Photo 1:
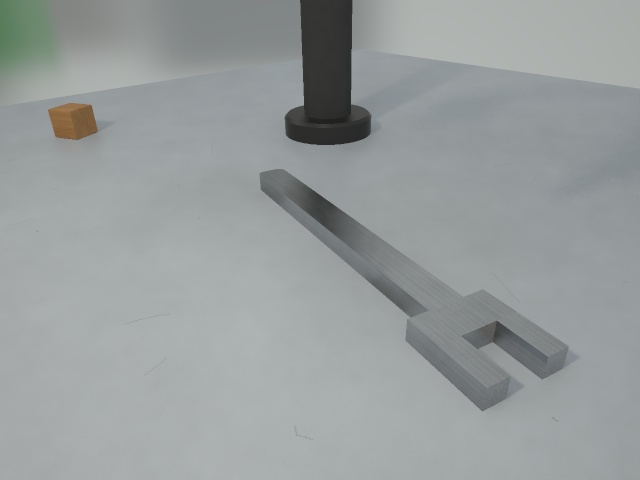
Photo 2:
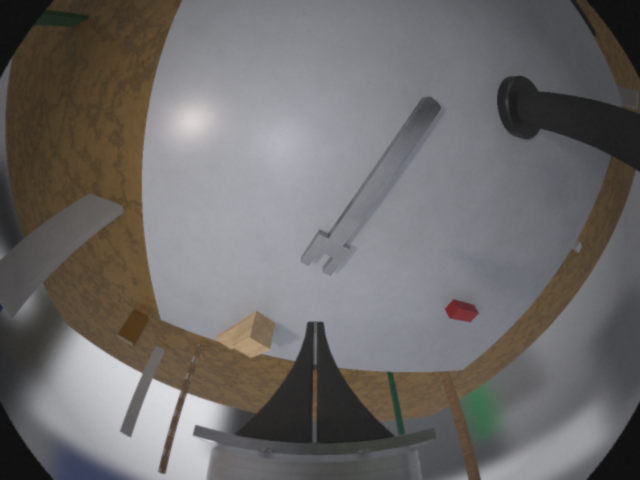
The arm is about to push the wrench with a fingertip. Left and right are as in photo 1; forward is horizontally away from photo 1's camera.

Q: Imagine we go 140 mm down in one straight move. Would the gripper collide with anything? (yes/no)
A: no
